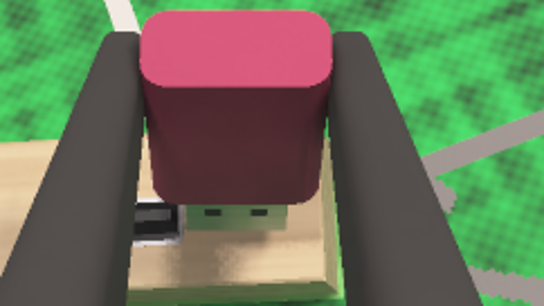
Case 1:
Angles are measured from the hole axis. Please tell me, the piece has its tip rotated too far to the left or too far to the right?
Too far to the left.

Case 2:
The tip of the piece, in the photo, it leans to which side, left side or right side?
left

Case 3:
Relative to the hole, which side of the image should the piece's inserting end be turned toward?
Right

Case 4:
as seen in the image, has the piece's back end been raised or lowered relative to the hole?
it's been raised.

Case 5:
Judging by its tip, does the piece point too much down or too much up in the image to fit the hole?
down

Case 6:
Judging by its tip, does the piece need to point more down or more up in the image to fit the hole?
up

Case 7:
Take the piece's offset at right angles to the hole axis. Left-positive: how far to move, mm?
14 mm

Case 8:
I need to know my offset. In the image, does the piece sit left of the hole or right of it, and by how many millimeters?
Right of it, 14 mm

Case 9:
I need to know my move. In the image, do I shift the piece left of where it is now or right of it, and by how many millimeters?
Left of it, 14 mm
